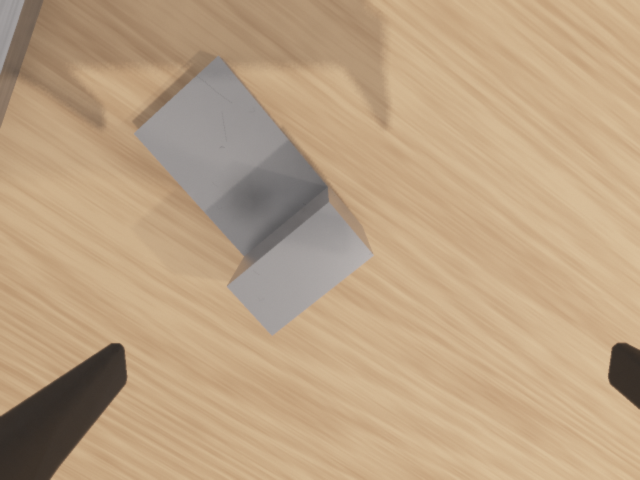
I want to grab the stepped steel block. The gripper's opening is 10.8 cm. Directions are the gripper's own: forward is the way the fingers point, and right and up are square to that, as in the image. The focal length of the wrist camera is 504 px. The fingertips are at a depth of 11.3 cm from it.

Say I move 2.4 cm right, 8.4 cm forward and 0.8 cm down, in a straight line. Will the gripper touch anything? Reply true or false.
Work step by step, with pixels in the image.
Path of the gripper's tip: (367, 362) to (409, 281)
Height above the table: 11.1 cm to 2.6 cm
After 6.4 cm, a finger hits the stepped steel block at (237, 286).
Answer: true

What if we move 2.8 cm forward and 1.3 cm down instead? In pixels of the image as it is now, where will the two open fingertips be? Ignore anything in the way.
(168, 359) and (548, 359)

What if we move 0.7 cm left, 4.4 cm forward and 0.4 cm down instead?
(157, 310) and (505, 309)
